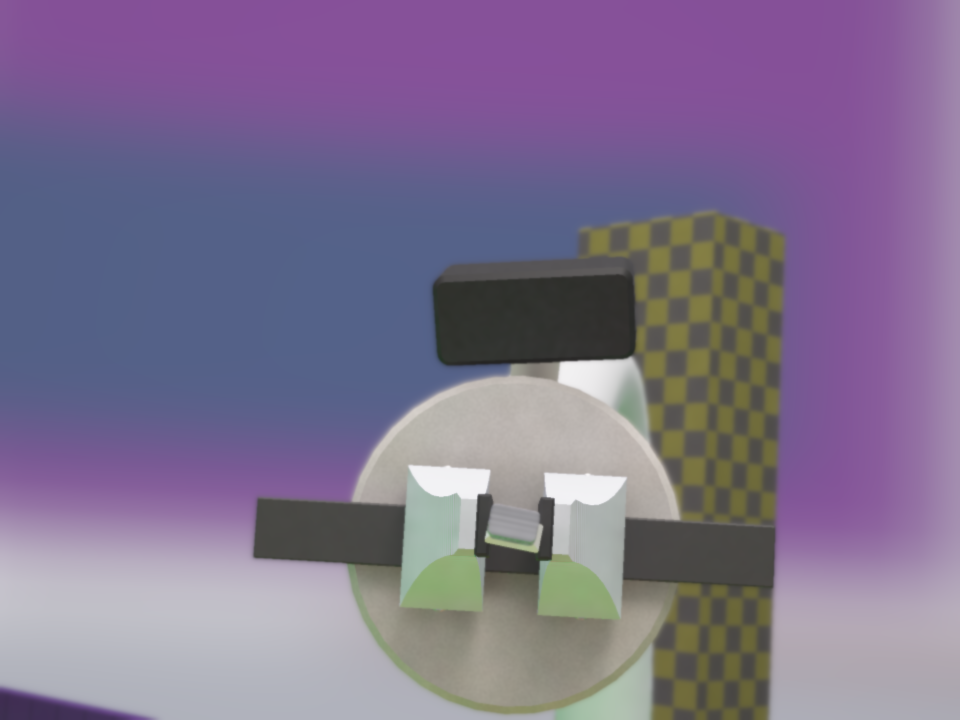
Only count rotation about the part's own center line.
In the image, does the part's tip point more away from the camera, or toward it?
Toward

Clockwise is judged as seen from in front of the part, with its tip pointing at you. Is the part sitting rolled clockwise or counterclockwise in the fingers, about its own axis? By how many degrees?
Clockwise, 8°
